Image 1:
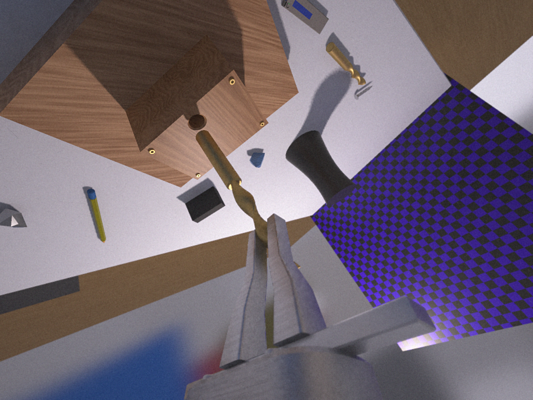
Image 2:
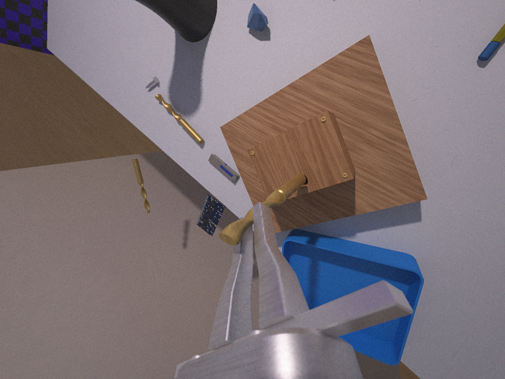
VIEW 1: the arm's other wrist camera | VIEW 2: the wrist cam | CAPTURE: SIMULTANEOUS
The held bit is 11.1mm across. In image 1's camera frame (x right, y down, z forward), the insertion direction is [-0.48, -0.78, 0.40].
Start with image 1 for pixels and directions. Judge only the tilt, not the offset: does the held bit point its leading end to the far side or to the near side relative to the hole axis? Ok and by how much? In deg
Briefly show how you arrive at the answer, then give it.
Leading end at (202, 135)
50 mm back along its center line: (232, 181)
If it were straight, that would be at (229, 185)
The difference has a component of 1.7 px to the near side
At about 0.8 px/mm, that's 1.7 / 0.8 = 2.1 mm
Its tail end leans asin(2.1 / 50) = 2° that way, so its leading end points to the far side
So: 2° to the far side

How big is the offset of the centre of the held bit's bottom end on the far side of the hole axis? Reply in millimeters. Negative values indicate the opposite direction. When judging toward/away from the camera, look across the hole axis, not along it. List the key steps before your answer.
Image 1: leading end at (202, 135), hole at (197, 122)
Image 2: leading end at (300, 178), hole at (301, 181)
Let g be the gap along the axis, d the offset away from image 1's camera, and s the offset to the right in image 1
s ≈ -1.6 mm
In image 1 it looks 9.5 mm out along the axis: 0.67 g + 0.74 d = 9.5
In image 2 it looks -1.0 mm out along the axis: 0.33 g - 0.61 d + 0.72 s = -1.0
Solving: g = 9.0 mm, d = 4.6 mm
So: 4.6

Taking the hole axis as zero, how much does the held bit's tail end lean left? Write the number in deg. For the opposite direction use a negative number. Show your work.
Leading end at (202, 135)
50 mm back along its center line: (232, 181)
If it were straight, that would be at (229, 185)
The difference has a component of 4.8 px right
At about 1.51 px/mm, that's 4.8 / 1.51 = 3.2 mm
Its tail end leans asin(3.2 / 50) = 4° that way, so its leading end points left
So: -4
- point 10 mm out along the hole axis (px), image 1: (202, 131)
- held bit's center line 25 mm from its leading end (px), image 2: (291, 186)
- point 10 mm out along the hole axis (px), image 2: (298, 183)
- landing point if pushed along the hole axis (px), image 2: (302, 177)
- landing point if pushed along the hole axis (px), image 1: (197, 127)
